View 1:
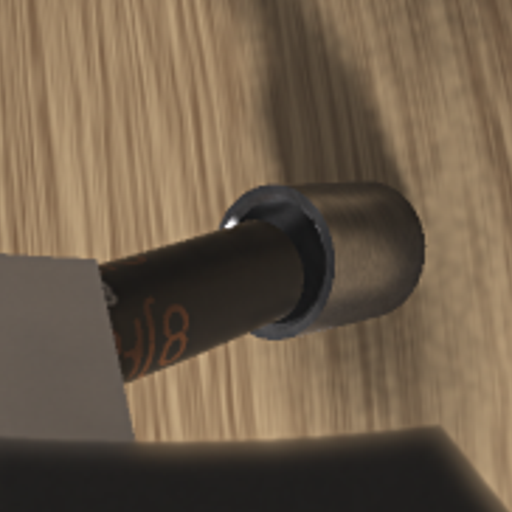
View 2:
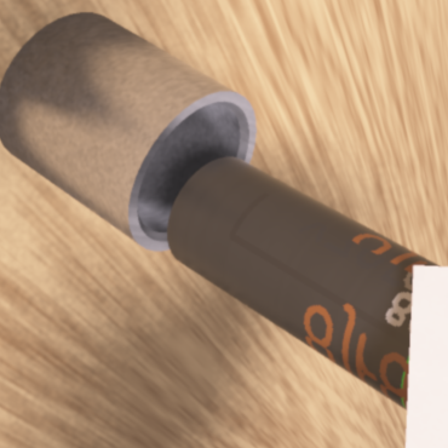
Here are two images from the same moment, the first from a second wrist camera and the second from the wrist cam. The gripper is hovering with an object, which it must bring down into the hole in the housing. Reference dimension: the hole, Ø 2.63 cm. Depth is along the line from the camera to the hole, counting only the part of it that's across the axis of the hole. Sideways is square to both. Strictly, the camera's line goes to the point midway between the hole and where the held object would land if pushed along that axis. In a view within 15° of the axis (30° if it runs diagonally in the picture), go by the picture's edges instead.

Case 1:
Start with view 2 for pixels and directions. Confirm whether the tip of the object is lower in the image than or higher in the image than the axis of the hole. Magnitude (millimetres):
Lower, 4.2 mm
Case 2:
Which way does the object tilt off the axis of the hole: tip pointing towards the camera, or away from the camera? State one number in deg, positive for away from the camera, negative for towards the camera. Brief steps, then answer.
Tip at [213, 212]
30 mm back along its center line: [340, 287]
If it were straight, that would be at [348, 300]
The difference has a component of 10.6 px towards the camera
At about 2.21 px/mm, that's 10.6 / 2.21 = 4.8 mm
Its tail end leans asin(4.8 / 30) = 9° that way, so its tip points away from the camera
Final answer: 9
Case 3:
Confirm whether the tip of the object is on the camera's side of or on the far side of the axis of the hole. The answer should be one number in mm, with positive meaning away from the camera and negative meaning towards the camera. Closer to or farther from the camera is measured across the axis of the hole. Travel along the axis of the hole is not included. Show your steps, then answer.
View 2: tip at [213, 212], hole at [196, 172]
View 1: tip at [260, 271], hole at [270, 262]
Let g be the gap along the axis, d the offset away from view 2's camera, and s the offset downward in view 2
s ≈ 4.2 mm
In view 2 it looks 6.3 mm out along the axis: 0.85 g + 0.53 d - 0.01 s = 6.3
In view 1 it looks 1.5 mm across the axis (down is positive): -0.97 d - 0.25 s = 1.5
Solving: g = 9.1 mm, d = -2.6 mm
Final answer: -2.6
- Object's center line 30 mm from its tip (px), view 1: [151, 310]
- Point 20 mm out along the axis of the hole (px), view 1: [203, 269]
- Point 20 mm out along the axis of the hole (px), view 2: [279, 225]
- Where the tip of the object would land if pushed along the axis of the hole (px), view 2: [176, 187]
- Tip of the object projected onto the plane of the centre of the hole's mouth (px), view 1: [288, 267]
